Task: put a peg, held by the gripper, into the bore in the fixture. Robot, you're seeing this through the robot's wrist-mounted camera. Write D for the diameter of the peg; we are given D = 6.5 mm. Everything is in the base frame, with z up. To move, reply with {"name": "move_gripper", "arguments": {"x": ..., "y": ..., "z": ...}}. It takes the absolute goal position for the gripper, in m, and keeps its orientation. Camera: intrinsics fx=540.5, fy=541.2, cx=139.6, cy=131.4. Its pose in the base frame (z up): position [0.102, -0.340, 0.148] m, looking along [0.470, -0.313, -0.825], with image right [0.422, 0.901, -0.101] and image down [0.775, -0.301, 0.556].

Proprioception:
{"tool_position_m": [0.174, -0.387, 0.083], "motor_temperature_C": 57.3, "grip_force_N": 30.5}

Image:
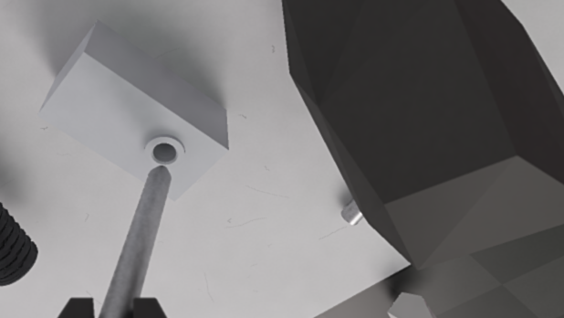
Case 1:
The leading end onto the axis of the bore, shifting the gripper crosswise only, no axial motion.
{"name": "move_gripper", "arguments": {"x": 0.172, "y": -0.386, "z": 0.083}}
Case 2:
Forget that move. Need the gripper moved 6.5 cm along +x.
{"name": "move_gripper", "arguments": {"x": 0.239, "y": -0.387, "z": 0.083}}
